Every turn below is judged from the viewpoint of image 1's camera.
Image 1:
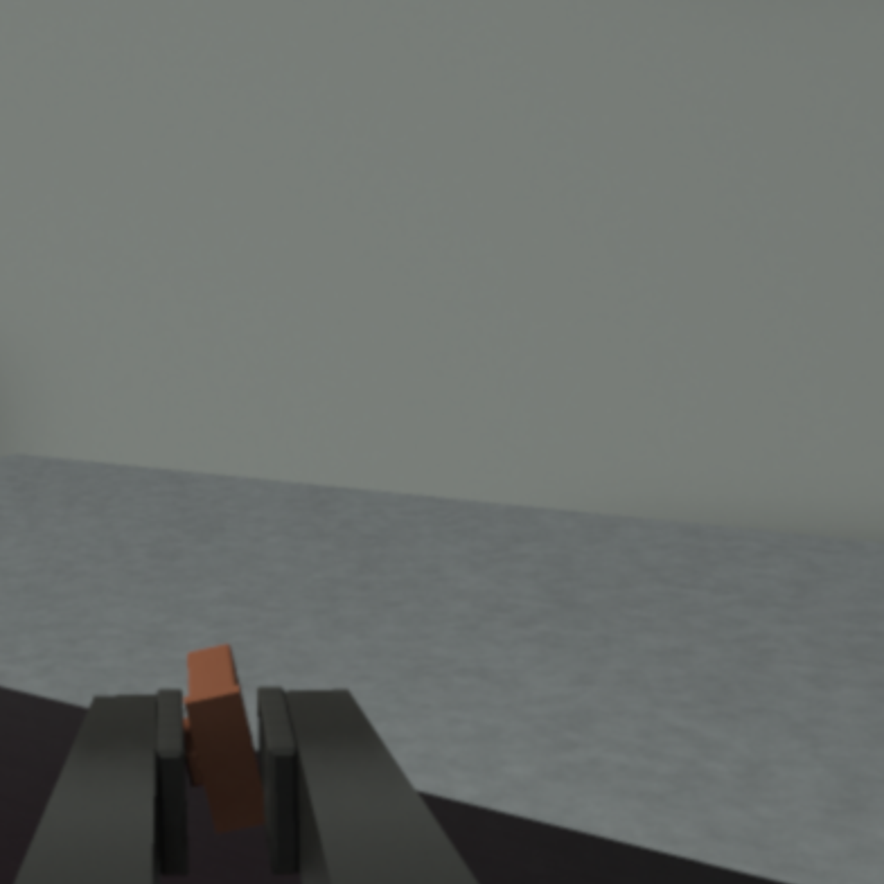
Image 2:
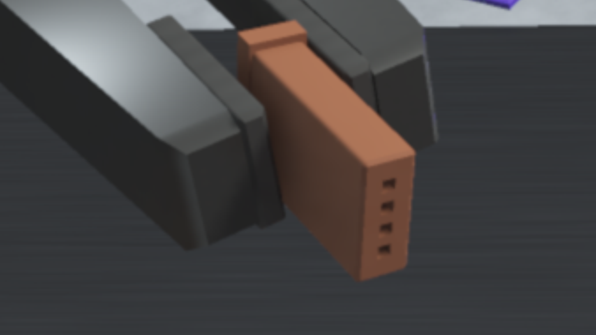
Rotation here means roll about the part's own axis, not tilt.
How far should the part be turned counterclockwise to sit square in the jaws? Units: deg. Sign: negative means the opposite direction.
-11
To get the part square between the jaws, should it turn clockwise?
yes
